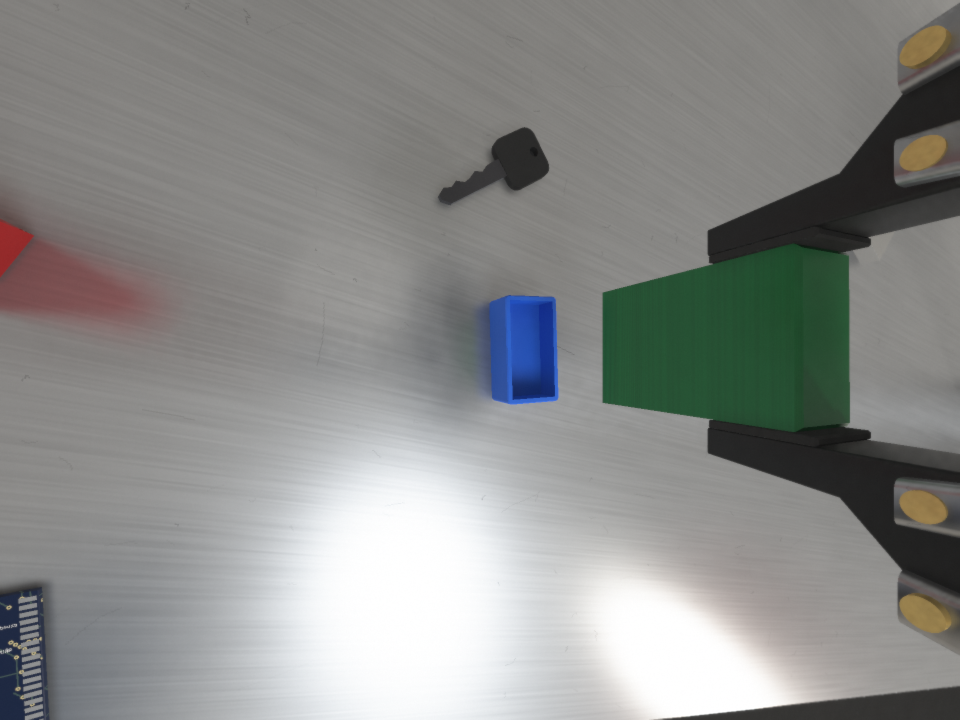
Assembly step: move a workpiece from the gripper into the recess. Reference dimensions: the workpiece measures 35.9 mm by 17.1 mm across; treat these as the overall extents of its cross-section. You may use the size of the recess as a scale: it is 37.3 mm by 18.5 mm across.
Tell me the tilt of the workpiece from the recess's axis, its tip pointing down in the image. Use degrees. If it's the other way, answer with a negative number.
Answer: 0

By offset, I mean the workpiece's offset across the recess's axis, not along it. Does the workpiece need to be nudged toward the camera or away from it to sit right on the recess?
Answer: Toward it

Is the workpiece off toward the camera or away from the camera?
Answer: away from the camera

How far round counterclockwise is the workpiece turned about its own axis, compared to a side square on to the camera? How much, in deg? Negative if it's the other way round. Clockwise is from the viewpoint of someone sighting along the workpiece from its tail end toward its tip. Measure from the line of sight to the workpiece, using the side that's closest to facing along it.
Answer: -3

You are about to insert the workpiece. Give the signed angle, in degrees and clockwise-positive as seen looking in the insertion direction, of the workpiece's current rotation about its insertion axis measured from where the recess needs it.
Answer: +2°

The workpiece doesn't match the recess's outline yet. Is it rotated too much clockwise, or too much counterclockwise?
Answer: It's rotated too much clockwise.

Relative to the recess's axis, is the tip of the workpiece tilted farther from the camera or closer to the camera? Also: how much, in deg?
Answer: 0°

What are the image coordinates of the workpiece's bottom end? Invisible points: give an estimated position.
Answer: (621, 348)

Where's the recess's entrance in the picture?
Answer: (533, 349)

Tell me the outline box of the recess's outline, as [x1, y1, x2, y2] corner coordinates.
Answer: [509, 299, 555, 399]

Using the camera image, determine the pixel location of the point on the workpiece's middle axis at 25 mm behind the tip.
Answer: (686, 345)

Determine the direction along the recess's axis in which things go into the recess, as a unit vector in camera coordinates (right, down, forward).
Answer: [-0.36, 0.00, 0.93]

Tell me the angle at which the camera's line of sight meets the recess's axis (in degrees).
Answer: 29

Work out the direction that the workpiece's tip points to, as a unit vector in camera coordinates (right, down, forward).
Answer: [-0.36, 0.00, 0.93]

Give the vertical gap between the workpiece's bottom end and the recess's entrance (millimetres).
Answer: 25.9

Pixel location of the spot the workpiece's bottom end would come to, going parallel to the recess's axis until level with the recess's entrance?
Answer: (575, 350)

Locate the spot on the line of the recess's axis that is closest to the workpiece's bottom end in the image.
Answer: (573, 347)
